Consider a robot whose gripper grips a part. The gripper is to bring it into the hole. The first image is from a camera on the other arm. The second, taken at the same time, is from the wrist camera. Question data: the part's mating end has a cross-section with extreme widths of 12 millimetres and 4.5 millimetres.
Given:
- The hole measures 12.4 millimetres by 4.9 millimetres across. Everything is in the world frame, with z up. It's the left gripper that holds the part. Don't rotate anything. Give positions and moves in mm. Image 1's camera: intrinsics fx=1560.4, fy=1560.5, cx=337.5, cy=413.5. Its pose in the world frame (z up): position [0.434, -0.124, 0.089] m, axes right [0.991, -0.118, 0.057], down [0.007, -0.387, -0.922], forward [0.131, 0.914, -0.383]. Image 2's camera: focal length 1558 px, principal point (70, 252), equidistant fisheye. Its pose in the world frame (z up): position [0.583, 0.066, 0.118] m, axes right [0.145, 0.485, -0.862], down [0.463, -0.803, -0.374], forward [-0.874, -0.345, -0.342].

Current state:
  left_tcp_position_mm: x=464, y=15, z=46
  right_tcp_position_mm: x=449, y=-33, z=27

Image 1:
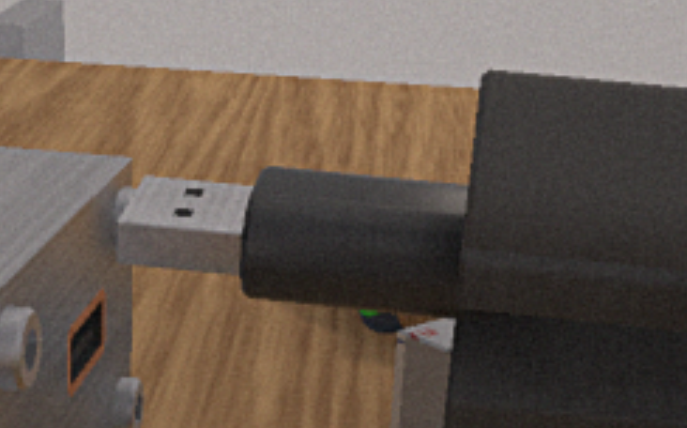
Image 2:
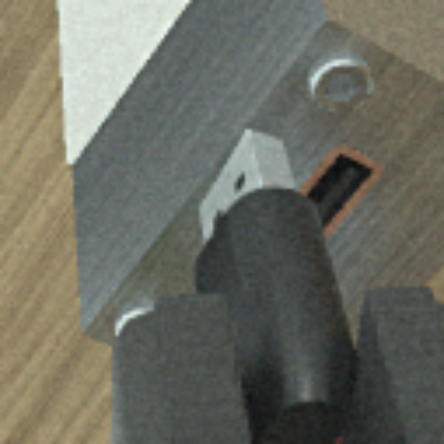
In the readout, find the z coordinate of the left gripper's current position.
46
